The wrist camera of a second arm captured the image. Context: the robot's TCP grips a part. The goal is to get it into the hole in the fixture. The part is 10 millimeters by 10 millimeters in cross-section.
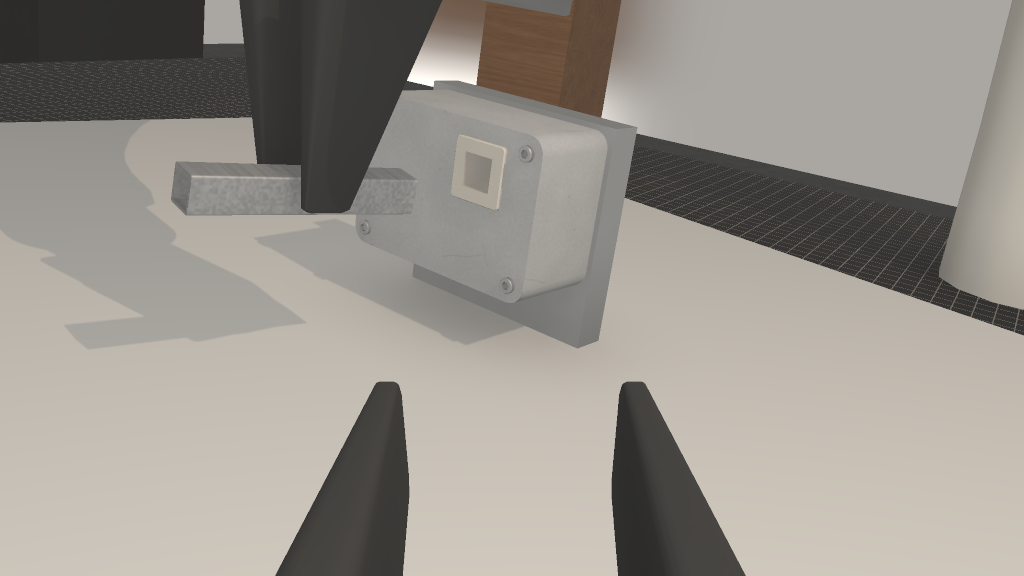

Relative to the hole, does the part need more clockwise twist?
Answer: No.

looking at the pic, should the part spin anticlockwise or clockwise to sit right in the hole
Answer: anticlockwise

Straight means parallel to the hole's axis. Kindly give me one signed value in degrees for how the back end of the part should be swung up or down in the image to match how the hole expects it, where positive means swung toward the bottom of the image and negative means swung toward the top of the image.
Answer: +7°

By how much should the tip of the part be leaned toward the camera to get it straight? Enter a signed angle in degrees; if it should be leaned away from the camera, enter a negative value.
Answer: -9°

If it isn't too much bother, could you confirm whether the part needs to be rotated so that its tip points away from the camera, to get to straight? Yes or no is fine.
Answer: Yes

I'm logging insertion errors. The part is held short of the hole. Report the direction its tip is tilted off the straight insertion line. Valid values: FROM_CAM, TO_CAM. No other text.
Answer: TO_CAM

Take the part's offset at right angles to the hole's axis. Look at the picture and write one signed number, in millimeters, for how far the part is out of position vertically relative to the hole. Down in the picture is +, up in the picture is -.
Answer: +2.6 mm

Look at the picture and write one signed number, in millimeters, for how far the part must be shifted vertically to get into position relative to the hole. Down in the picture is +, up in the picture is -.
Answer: -2.6 mm

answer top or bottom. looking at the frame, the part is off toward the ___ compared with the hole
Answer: bottom

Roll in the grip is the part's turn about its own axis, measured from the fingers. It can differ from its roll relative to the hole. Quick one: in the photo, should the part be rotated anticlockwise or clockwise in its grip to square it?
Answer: It should be rotated anticlockwise in its grip.
